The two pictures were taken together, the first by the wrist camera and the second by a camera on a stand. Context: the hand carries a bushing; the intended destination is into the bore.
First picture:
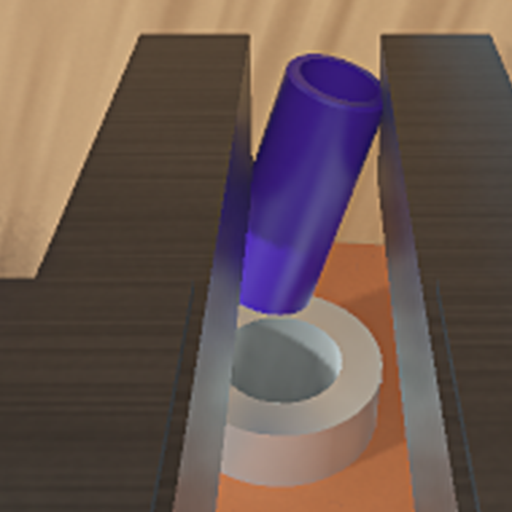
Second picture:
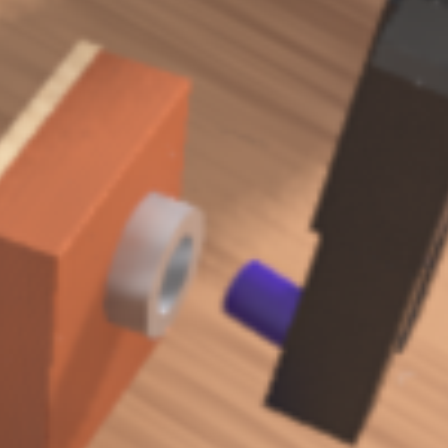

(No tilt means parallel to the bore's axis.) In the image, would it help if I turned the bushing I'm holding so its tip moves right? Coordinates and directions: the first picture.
Yes

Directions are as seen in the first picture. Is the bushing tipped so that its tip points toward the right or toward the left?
Its tip points toward the left.

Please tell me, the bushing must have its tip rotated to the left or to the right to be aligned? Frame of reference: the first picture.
To the right.

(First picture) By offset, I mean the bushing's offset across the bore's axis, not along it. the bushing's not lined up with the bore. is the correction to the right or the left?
to the right

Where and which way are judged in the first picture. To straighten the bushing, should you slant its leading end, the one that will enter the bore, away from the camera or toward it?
away

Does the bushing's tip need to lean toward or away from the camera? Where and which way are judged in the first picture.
It needs to lean away from the camera.
